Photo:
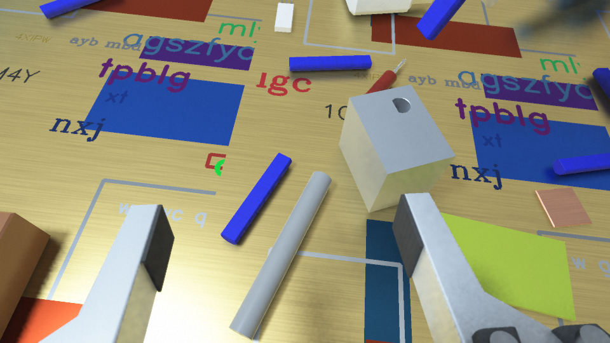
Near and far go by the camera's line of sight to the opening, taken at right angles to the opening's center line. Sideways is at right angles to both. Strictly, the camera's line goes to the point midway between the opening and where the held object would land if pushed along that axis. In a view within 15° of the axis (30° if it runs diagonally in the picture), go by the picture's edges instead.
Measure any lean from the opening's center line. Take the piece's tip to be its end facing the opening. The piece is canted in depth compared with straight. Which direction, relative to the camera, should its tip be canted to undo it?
Away from the camera

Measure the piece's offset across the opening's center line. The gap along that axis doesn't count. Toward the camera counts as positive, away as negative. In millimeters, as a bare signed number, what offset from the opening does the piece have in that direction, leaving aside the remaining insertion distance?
-2

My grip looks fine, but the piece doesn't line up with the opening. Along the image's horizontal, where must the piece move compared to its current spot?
To the right of it.

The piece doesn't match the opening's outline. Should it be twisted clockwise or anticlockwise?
clockwise

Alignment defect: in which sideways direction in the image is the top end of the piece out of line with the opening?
Right

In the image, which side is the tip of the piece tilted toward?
Left
